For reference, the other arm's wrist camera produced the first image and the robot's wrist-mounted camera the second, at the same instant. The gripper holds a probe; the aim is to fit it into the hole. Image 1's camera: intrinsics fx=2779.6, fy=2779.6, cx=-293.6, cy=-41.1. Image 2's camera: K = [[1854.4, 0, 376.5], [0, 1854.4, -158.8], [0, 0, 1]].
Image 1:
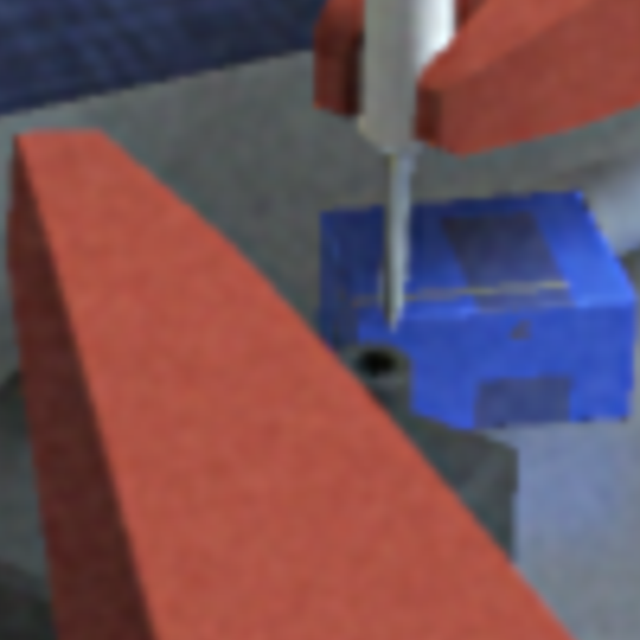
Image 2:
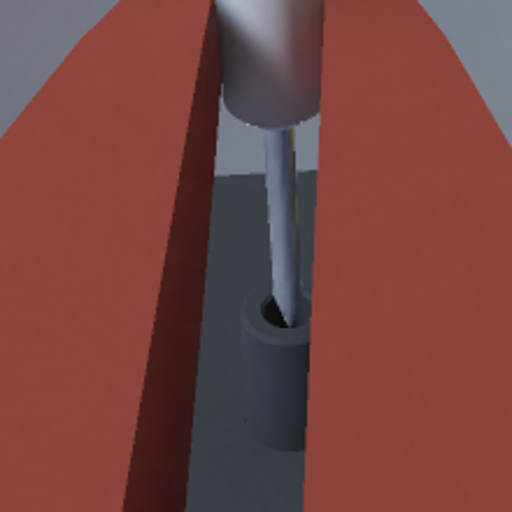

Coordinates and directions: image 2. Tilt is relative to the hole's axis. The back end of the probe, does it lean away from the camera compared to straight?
No

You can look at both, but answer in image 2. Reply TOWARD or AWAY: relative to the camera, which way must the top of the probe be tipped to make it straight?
AWAY

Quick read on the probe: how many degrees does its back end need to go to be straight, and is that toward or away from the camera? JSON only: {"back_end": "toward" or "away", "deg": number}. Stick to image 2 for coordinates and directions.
{"back_end": "away", "deg": 2}

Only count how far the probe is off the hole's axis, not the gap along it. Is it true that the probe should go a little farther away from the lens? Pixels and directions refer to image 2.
Yes

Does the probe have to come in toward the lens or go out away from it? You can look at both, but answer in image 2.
out

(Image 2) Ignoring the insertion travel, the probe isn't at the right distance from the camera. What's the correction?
Move it farther from the camera.
